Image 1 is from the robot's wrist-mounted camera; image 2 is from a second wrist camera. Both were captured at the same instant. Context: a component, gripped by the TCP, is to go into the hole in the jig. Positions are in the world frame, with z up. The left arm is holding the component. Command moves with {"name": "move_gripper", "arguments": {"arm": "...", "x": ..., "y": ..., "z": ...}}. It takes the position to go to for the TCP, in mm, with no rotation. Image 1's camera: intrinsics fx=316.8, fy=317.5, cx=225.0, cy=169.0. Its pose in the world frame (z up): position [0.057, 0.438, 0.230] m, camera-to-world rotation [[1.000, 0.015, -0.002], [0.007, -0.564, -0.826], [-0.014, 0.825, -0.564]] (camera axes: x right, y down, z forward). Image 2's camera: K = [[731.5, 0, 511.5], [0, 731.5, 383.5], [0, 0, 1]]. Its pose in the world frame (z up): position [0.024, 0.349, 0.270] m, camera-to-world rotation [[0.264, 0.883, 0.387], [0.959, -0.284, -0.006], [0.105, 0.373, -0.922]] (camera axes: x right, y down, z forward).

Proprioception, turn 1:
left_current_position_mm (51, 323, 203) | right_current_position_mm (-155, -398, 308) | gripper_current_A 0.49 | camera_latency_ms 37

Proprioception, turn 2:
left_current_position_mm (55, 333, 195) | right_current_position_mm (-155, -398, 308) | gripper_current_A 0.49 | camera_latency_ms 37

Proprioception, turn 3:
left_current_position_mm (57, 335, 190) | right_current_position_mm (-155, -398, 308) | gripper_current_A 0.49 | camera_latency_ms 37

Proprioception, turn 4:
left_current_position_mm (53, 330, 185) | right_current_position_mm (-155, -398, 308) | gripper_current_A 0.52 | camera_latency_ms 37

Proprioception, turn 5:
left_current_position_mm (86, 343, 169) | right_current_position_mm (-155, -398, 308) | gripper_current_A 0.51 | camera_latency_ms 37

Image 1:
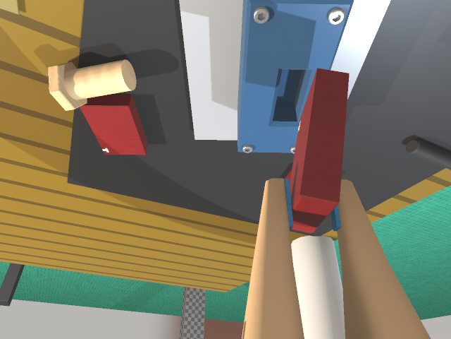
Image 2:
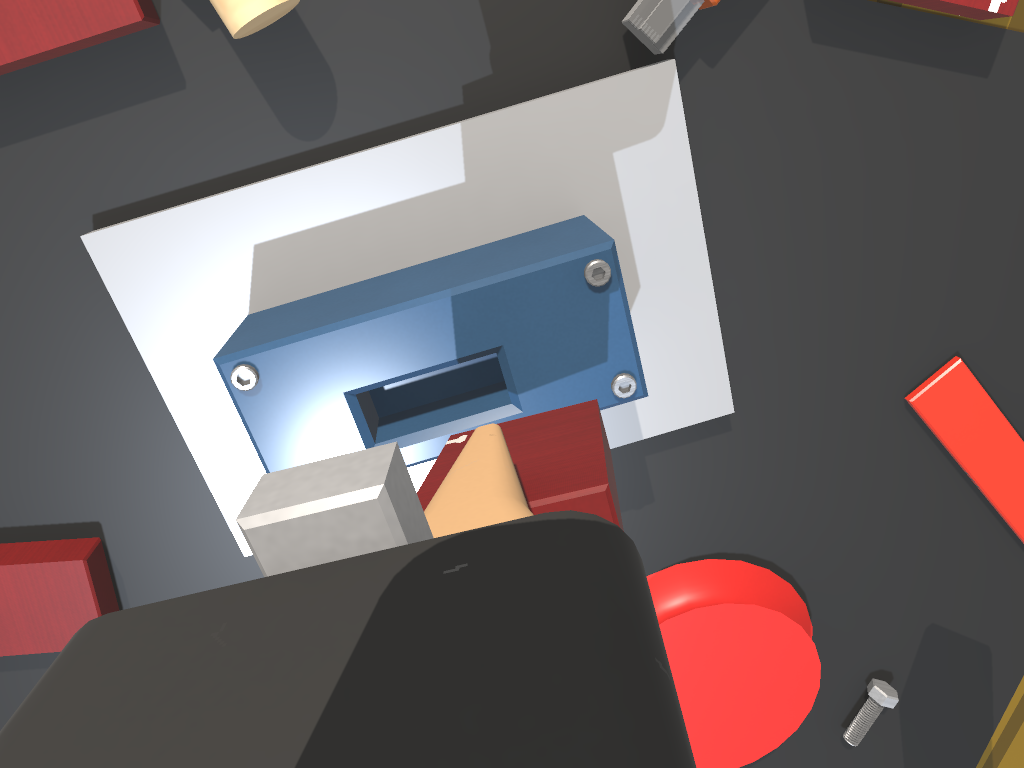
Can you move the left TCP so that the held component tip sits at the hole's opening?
{"name": "move_gripper", "arguments": {"arm": "left", "x": 79, "y": 325, "z": 151}}
